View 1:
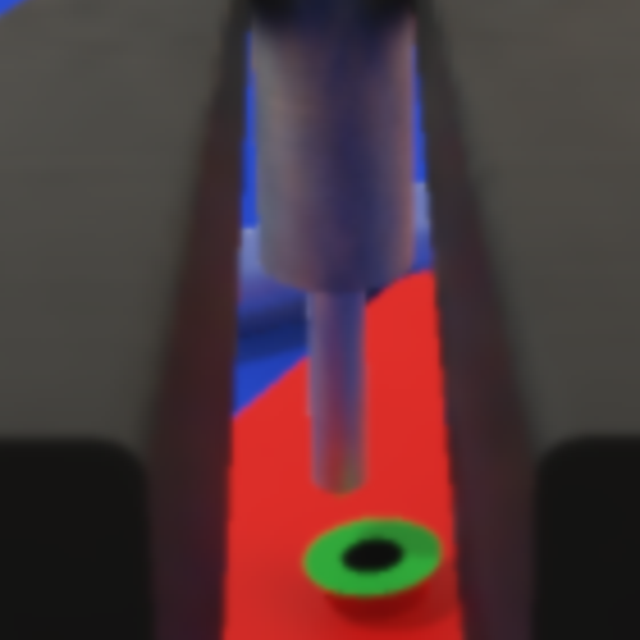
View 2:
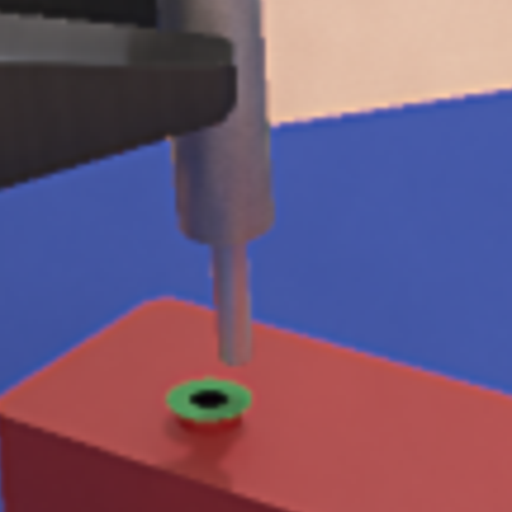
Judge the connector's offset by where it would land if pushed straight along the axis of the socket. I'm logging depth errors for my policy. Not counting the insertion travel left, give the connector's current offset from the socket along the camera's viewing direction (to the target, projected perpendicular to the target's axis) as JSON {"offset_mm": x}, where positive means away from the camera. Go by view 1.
{"offset_mm": 3.2}
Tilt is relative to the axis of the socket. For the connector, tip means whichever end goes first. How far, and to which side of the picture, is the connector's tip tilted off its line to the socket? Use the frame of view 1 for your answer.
6° to the left
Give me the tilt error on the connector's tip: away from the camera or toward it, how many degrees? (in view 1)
Away from the camera, 4°
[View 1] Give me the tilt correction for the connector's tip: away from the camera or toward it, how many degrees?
Toward the camera, 4°
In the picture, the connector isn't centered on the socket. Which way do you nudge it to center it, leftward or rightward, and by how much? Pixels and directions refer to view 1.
Rightward, 1.6 mm
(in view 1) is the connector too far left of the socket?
yes
